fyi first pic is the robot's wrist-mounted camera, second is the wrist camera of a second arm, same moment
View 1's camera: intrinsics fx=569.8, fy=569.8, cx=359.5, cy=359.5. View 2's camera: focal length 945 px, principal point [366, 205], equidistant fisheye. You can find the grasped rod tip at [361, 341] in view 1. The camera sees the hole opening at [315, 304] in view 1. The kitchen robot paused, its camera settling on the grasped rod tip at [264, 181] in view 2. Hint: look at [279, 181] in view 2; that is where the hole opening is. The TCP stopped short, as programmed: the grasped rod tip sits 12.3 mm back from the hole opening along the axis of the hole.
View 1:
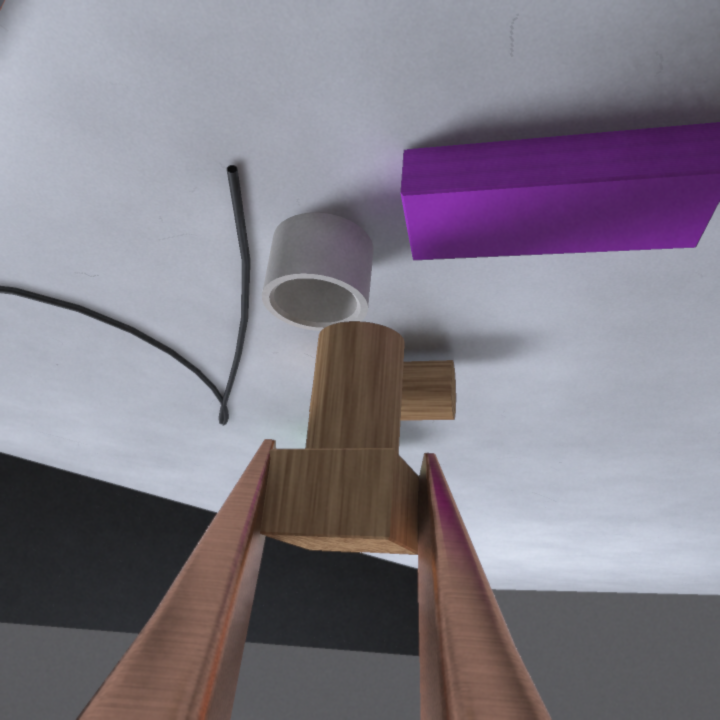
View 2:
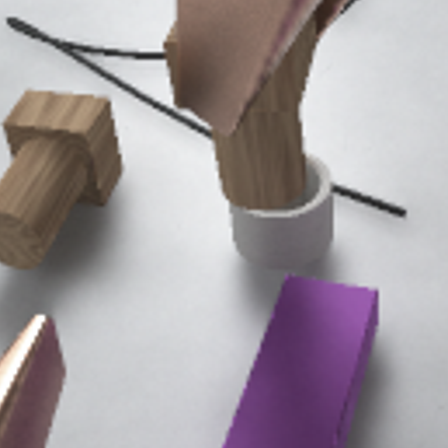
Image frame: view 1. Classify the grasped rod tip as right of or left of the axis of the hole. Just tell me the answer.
Right
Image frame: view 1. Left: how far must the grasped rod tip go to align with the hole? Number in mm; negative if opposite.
14
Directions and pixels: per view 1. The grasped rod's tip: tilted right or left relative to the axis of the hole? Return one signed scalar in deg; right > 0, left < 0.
-0.8
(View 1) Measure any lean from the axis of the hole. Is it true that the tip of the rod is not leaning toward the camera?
No
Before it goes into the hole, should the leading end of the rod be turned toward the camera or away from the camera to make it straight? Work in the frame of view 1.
away
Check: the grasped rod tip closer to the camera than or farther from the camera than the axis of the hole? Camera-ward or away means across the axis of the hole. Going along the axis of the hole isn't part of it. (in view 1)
Closer
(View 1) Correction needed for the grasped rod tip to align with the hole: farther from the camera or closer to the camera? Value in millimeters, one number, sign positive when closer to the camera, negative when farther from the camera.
-5
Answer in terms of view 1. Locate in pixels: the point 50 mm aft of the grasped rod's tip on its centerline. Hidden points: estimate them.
[344, 537]
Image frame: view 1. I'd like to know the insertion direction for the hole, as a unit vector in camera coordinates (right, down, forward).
[0.09, -0.89, 0.44]
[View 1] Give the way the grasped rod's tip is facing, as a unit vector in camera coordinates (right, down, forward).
[0.08, -0.91, 0.40]
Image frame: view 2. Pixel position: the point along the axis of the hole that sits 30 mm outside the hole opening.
[273, 94]
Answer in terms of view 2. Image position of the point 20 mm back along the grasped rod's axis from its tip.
[255, 119]
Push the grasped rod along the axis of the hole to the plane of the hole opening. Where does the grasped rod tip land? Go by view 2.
[267, 216]
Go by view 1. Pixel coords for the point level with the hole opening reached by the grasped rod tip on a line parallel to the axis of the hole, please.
[365, 301]
